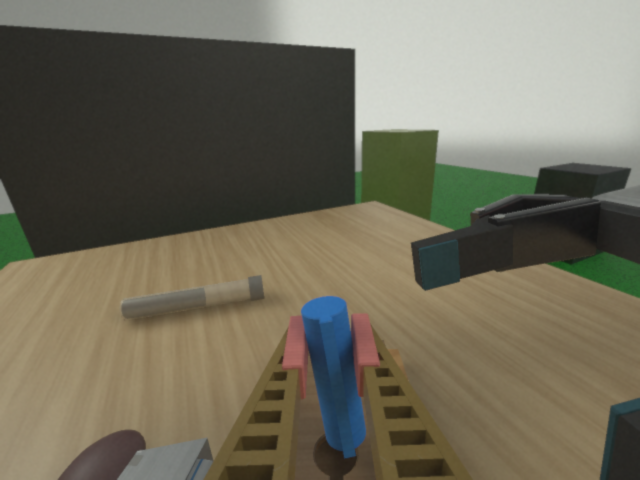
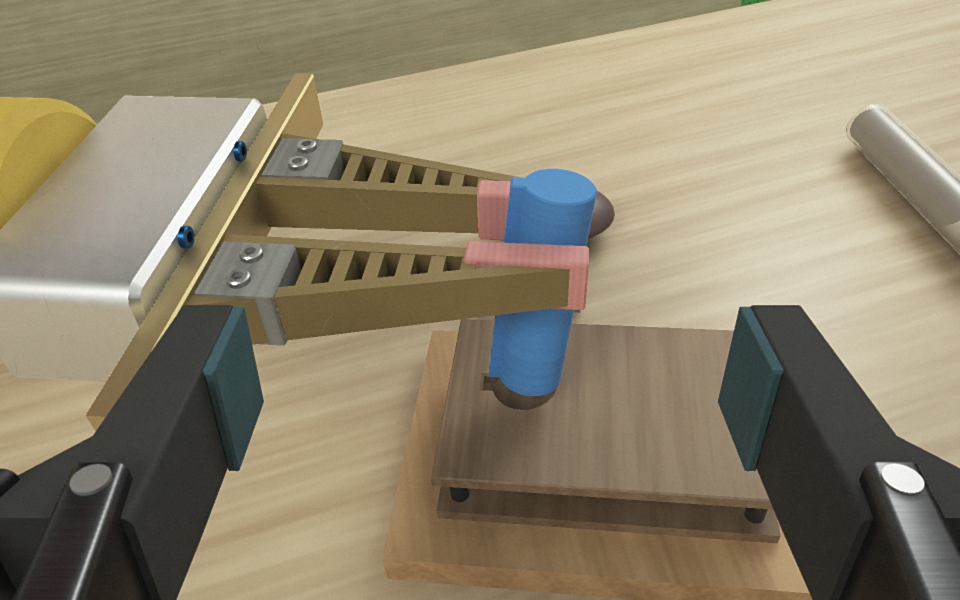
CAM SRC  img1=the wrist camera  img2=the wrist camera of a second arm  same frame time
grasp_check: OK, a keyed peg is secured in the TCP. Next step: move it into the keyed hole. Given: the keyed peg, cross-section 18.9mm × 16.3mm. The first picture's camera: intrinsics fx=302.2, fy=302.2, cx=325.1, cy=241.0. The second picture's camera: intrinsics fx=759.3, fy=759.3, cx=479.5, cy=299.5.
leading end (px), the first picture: [345, 432]
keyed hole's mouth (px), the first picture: [335, 452]
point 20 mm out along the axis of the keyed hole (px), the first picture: [334, 417]
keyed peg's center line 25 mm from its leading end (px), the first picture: [336, 380]
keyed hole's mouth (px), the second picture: [523, 383]
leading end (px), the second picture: [529, 375]
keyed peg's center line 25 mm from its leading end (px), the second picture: [541, 299]
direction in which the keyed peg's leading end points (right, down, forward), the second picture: [-0.08, 0.80, 0.60]
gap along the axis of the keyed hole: 9 mm
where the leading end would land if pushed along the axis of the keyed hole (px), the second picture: [529, 396]
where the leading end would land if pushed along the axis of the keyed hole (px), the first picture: [346, 447]

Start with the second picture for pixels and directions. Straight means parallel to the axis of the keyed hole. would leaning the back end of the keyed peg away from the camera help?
no

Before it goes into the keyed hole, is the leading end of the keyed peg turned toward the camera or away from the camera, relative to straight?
toward

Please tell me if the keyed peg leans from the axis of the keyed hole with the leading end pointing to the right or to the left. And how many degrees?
left, 7.4 deg

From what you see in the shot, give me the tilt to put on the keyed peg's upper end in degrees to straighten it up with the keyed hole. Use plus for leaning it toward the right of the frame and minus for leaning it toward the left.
-7.4°

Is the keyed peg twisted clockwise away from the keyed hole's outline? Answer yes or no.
No

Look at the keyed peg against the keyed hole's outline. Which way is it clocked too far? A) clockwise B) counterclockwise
B

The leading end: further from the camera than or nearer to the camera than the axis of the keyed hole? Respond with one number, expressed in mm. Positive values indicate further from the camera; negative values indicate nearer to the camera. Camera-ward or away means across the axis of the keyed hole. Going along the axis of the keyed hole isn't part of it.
-4

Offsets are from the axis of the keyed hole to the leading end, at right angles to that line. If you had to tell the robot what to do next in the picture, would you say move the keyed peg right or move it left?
I'd say move it left.

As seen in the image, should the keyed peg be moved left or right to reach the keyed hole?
Left
